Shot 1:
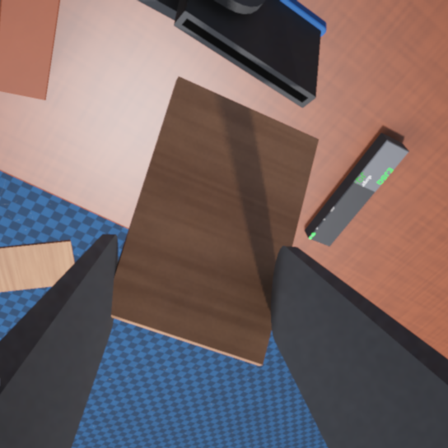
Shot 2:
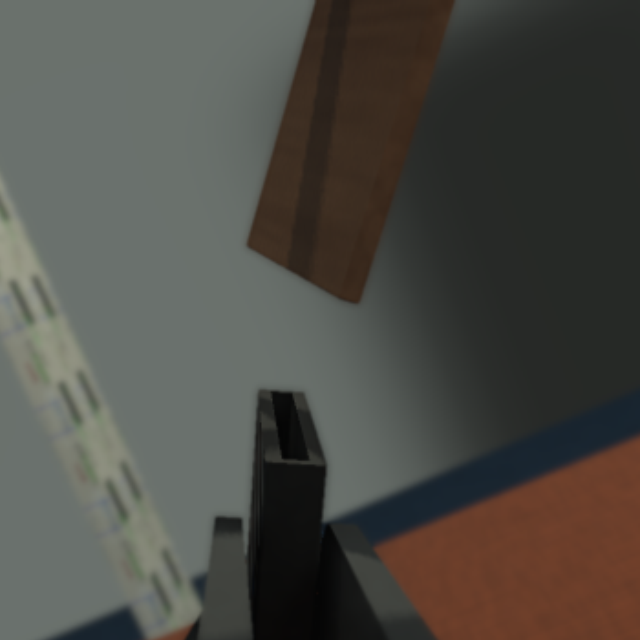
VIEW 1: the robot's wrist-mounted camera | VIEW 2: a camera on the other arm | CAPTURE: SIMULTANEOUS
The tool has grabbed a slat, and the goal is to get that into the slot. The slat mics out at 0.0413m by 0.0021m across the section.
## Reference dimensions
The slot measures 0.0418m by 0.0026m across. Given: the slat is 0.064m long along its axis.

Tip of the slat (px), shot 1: [249, 110]
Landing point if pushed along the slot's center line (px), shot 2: [284, 417]

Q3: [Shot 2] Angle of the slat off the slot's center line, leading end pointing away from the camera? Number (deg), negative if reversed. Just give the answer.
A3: 0

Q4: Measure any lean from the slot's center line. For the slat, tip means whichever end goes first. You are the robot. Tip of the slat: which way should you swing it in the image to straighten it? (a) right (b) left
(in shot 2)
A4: a
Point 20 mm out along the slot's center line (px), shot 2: [302, 227]
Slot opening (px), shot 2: [287, 421]
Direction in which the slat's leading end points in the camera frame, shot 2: [-0.29, 0.90, 0.33]

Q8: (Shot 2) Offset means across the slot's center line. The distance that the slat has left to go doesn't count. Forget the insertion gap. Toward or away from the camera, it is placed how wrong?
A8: Too far away from the camera
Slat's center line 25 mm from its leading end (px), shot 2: [368, 23]
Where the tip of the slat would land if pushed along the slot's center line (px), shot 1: [255, 66]
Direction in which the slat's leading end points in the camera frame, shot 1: [0.27, -0.94, 0.23]
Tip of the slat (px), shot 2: [294, 272]
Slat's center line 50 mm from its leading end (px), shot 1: [199, 286]

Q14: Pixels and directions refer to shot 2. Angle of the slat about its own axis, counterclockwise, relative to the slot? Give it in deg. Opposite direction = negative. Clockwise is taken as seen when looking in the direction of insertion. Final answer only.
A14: 12
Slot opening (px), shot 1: [248, 63]

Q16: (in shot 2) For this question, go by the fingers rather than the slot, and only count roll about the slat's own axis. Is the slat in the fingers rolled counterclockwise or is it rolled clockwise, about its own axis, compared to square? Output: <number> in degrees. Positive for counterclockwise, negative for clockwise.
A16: -15
